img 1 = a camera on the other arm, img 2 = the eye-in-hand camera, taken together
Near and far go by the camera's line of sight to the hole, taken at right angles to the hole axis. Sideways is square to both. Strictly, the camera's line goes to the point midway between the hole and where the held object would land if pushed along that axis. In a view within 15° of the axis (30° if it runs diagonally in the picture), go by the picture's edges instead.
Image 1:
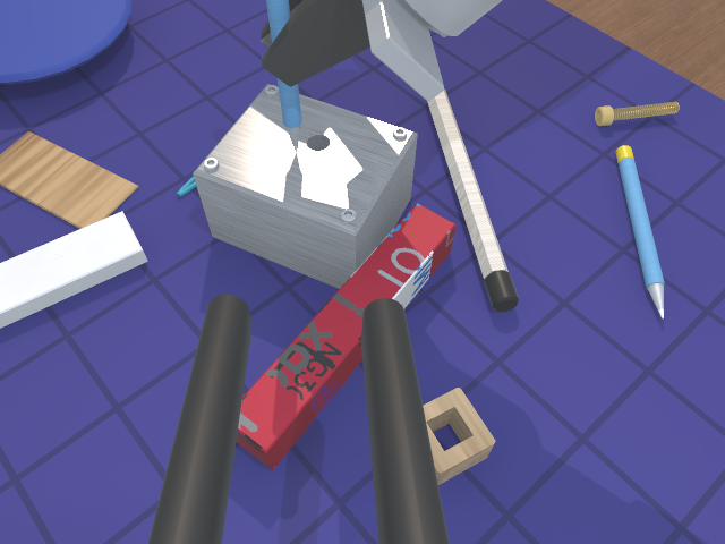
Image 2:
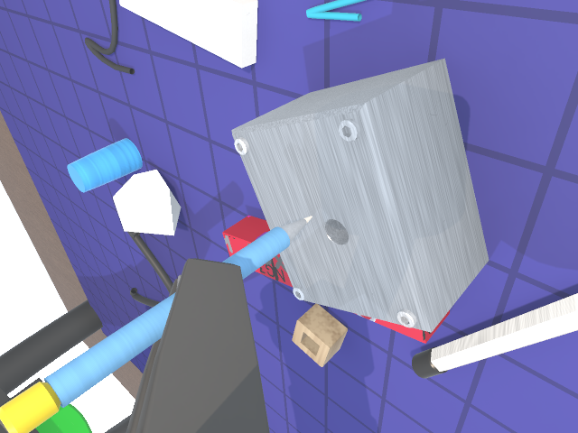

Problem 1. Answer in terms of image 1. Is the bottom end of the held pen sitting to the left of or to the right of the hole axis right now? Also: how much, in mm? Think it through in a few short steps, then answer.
Leading end at (296, 151), hole at (318, 142)
Gap along the axis ≈ 0.2 mm
Pushed straight in, it lands at (296, 151)
Its miss has a component of 22.5 px to the left
Scale that way ≈ 2.54 px/mm
Offset = 22.5 / 2.54 = 8.9 mm
Final answer: 8.9 mm left

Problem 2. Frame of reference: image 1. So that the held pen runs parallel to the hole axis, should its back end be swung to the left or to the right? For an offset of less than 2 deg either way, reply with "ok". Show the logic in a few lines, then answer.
Leading end at (296, 151)
50 mm back along its center line: (281, 35)
If it were straight, that would be at (284, 42)
The difference has a component of 2.1 px to the left
At about 3.06 px/mm, that's 2.1 / 3.06 = 0.7 mm
Its back end leans asin(0.7 / 50) = 1° that way, so its leading end points to the right
Final answer: ok

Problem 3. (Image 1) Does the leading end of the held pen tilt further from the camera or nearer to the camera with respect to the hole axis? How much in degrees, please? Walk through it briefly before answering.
If it were straight, the held pen would be seen about 45° from end-on
It's seen about 49° from end-on
Its back end leans 49 - 45 = 4° further from the camera, so its leading end points nearer to the camera
Final answer: 4 deg nearer

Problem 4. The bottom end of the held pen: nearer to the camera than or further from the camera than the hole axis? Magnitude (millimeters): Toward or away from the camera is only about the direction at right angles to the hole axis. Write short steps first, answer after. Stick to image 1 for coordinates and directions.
Image 1: leading end at (296, 151), hole at (318, 142)
Image 2: leading end at (311, 216), hole at (336, 232)
Let g be the gap along the axis, d the offset away from image 1's camera, and s the offset to the right in image 1
s ≈ -8.8 mm
In image 1 it looks -3.0 mm out along the axis: 0.71 g + 0.7 d + 0.02 s = -3.0
In image 2 it looks 2.9 mm out along the axis: 0.78 g - 0.62 d - 0.02 s = 2.9
Solving: g = 0.2 mm, d = -4.2 mm
Final answer: 4.2 mm nearer
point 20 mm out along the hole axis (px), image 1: (315, 103)
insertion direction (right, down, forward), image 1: [0.01, 0.56, 0.83]
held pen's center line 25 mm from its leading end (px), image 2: (256, 254)
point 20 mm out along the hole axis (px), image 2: (292, 267)
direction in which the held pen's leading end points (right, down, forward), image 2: [0.65, -0.42, 0.63]
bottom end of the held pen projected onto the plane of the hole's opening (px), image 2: (311, 216)
